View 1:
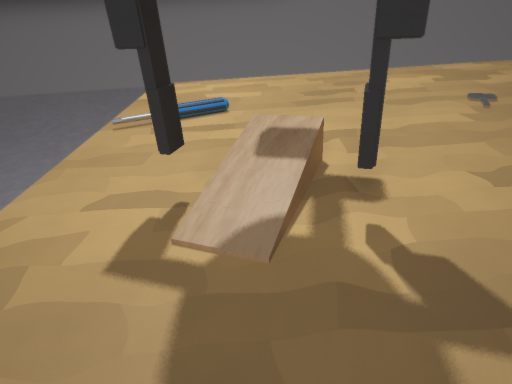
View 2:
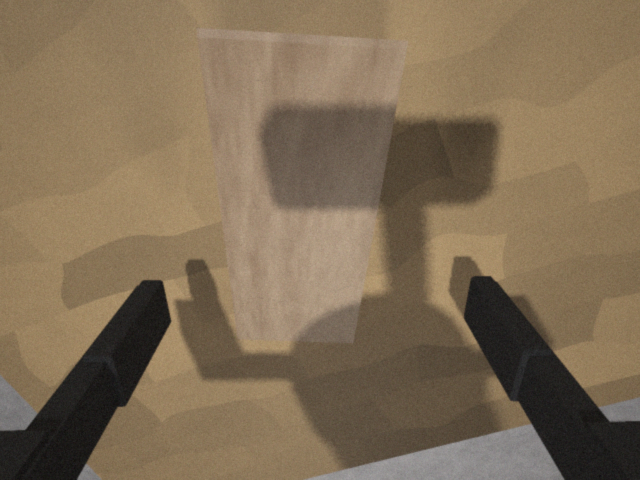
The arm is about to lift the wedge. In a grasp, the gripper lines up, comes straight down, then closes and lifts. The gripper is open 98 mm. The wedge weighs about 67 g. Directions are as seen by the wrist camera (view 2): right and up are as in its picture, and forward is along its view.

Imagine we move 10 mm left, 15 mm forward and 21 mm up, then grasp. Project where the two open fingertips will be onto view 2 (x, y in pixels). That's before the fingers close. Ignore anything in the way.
[157, 238] and [424, 235]

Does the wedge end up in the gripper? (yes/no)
yes

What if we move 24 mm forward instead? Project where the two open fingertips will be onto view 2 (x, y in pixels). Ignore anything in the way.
[192, 291] and [443, 288]

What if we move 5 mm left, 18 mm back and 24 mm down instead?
[124, 396] and [472, 391]

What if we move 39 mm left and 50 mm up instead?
[47, 149] and [346, 146]

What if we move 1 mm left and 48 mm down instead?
[163, 446] and [462, 442]

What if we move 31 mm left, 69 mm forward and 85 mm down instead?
[160, 446] and [353, 444]
